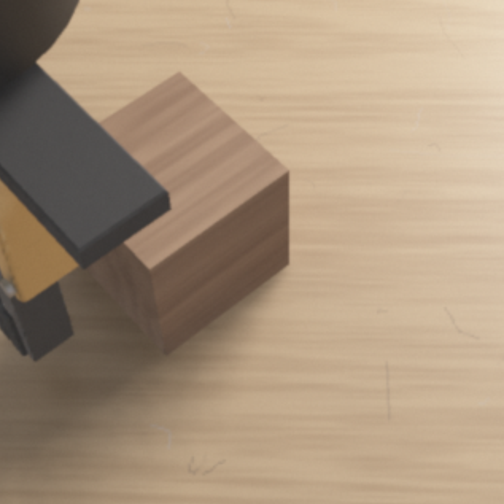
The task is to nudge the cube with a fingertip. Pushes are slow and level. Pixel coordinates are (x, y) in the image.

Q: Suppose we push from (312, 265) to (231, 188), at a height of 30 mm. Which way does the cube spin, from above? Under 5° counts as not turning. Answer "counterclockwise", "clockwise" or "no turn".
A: counterclockwise
